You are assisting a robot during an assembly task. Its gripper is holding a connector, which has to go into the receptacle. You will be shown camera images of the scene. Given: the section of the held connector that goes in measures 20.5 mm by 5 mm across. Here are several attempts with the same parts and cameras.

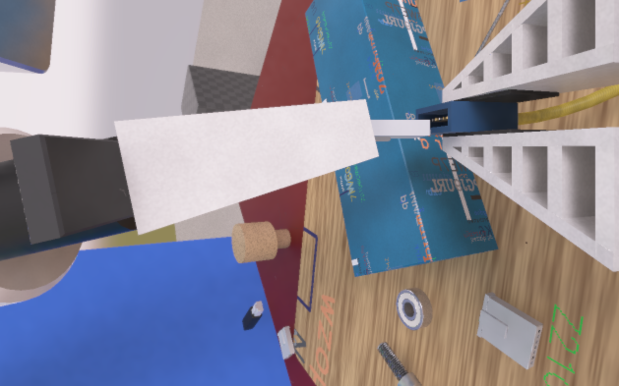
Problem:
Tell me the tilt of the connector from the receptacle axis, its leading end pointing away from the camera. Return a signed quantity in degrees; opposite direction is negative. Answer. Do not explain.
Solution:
-12
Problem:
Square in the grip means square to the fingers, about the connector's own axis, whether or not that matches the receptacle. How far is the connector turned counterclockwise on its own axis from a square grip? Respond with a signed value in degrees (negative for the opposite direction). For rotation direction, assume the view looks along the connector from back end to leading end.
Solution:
-1
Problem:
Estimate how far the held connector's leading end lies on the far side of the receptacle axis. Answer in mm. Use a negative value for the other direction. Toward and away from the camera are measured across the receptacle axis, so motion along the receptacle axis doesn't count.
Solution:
0
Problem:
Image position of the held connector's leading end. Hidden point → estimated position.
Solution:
(422, 129)
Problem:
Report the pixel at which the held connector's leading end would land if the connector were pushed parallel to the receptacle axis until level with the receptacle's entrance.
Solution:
(431, 129)
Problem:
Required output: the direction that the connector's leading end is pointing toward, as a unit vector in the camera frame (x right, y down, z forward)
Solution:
[1.00, 0.00, 0.01]

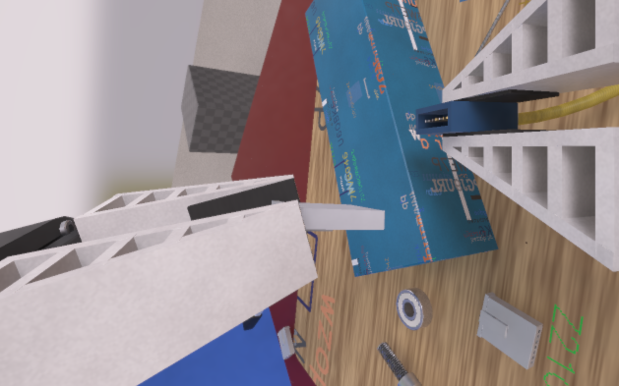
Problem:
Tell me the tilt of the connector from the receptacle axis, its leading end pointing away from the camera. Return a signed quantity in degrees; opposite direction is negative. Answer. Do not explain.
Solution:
12
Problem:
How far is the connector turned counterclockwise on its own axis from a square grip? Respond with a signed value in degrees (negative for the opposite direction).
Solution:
13
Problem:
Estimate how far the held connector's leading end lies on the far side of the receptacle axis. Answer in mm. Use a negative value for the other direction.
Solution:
-13
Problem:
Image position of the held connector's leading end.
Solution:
(365, 216)
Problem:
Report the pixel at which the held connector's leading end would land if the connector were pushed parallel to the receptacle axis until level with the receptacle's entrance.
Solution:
(453, 212)
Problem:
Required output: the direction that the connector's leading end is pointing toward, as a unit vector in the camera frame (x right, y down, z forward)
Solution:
[0.91, 0.10, 0.40]

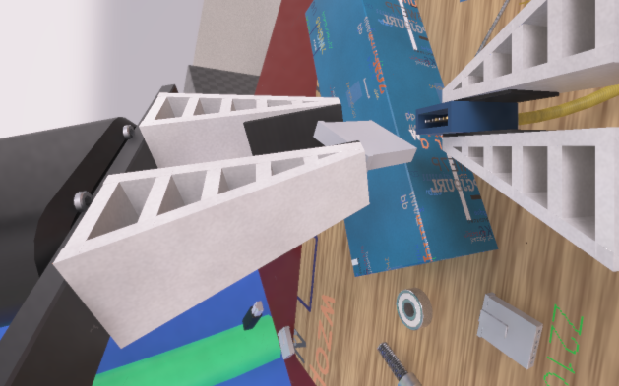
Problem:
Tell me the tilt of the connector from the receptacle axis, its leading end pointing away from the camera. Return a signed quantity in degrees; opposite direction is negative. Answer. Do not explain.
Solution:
33
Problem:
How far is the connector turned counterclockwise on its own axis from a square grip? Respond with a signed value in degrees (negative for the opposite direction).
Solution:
4
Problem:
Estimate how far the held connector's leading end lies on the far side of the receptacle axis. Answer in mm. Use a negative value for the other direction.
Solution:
0
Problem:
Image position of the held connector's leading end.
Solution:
(391, 140)
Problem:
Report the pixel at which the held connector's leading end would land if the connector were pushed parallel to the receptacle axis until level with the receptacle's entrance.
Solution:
(431, 140)
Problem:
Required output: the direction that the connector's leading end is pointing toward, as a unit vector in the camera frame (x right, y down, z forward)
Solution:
[0.71, -0.08, 0.70]

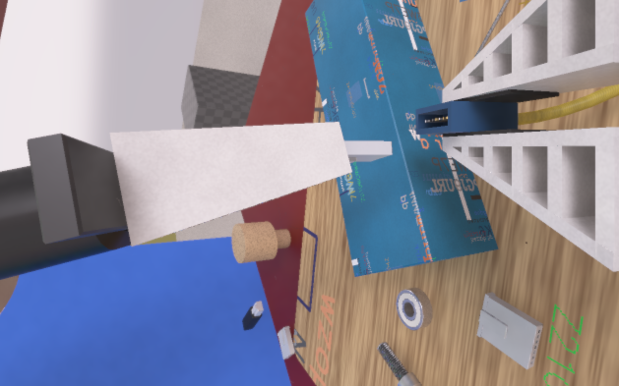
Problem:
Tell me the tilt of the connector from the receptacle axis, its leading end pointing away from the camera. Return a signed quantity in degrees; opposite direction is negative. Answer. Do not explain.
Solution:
4
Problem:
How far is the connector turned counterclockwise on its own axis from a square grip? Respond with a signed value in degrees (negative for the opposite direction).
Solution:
0
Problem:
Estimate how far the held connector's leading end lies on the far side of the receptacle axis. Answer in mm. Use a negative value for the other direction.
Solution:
20
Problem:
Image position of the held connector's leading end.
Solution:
(381, 152)
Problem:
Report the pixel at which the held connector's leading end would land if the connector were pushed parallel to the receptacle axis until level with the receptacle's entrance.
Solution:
(407, 151)
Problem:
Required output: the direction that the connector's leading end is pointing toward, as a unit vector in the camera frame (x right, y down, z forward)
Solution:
[0.96, 0.00, 0.28]

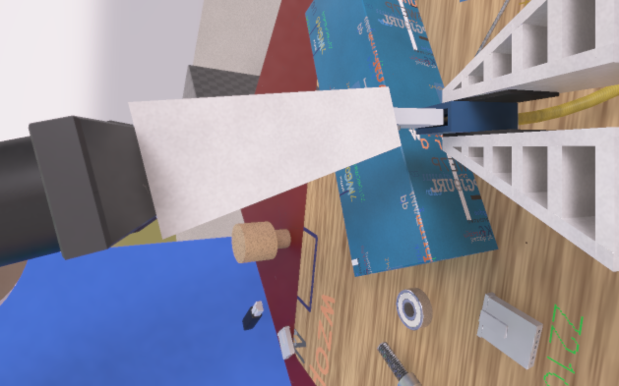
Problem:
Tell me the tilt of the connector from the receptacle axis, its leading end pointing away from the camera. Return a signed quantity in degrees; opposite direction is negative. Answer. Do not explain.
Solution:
0
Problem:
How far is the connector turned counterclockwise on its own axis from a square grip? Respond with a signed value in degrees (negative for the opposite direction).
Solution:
0
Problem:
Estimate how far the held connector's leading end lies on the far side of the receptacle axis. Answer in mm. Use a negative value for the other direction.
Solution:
0
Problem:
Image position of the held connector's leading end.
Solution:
(428, 119)
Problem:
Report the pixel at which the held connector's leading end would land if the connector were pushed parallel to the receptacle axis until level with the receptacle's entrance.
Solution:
(431, 119)
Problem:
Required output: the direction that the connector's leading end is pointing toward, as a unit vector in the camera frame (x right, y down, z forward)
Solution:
[0.98, 0.00, 0.21]

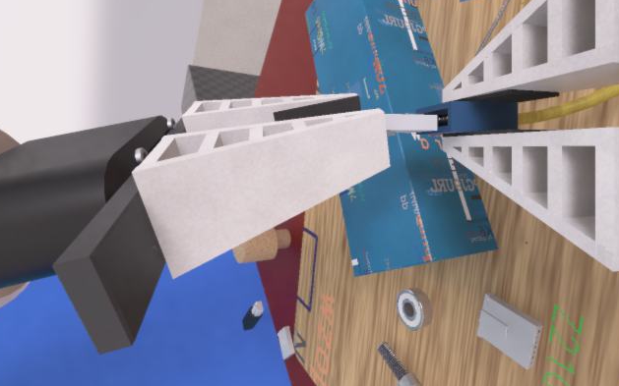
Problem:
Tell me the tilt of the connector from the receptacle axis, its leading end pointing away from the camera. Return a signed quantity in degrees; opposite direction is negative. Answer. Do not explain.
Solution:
0
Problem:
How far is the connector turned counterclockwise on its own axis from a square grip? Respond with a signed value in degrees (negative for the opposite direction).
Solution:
18
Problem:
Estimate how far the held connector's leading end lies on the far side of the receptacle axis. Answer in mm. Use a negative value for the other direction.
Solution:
2
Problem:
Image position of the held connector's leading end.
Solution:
(423, 124)
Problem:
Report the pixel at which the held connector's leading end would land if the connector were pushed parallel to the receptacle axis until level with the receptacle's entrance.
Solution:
(428, 124)
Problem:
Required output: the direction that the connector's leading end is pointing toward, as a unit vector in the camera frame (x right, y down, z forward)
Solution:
[0.98, 0.00, 0.21]

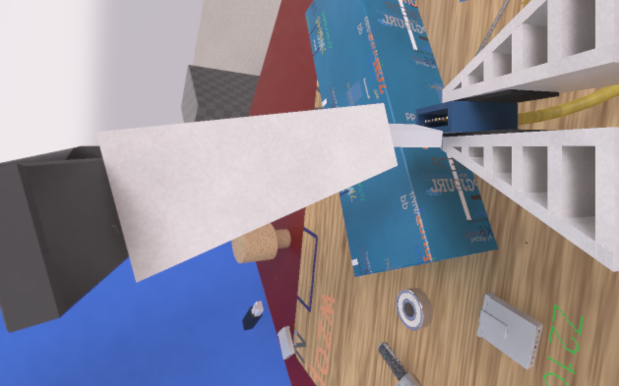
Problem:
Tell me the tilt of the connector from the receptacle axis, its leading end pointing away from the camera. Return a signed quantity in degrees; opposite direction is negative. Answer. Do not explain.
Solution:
-1
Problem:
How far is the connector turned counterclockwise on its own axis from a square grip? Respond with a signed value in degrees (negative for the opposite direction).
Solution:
-9
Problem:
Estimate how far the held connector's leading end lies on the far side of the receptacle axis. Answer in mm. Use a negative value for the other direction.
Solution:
-6
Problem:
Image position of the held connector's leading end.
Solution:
(427, 134)
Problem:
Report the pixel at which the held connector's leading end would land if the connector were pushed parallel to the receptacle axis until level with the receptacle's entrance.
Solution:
(440, 135)
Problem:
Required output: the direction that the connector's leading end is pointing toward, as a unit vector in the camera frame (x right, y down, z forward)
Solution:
[0.98, 0.01, 0.19]

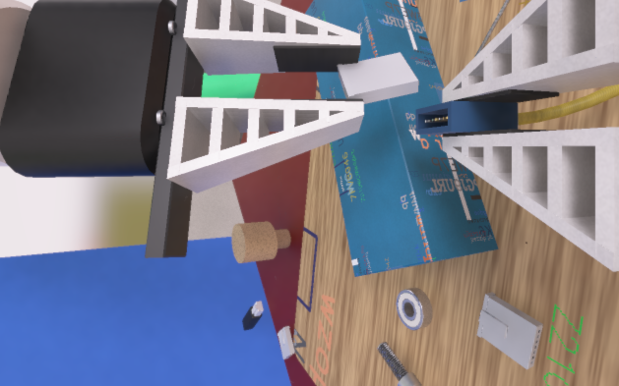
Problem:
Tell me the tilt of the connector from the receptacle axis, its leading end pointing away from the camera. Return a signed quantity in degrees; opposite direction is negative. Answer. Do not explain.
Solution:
-8
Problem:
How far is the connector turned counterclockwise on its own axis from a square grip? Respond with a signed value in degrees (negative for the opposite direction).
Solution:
29
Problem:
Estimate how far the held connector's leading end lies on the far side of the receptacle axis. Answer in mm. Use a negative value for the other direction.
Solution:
14
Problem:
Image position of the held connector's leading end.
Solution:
(409, 71)
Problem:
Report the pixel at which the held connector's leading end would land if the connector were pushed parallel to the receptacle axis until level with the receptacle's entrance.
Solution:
(417, 71)
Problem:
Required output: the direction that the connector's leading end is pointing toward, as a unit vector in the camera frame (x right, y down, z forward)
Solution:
[0.98, -0.22, 0.03]
